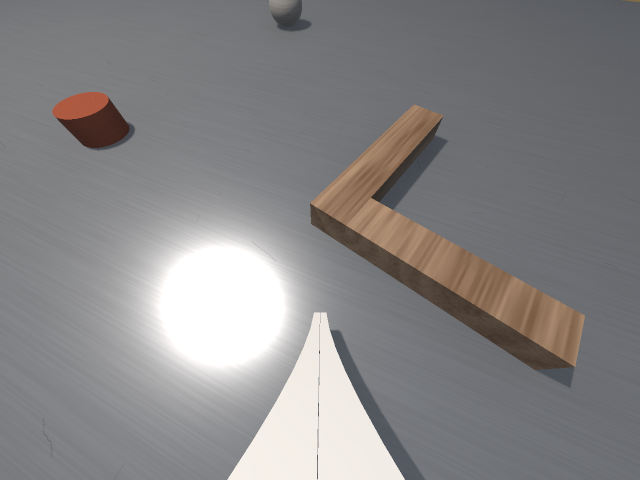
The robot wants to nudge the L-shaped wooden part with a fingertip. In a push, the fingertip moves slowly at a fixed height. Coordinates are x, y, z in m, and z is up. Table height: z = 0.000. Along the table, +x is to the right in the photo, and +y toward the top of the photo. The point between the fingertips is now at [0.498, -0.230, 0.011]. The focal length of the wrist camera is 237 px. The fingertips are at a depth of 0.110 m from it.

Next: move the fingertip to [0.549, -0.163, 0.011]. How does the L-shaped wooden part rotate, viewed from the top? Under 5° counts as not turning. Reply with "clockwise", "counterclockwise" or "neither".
neither
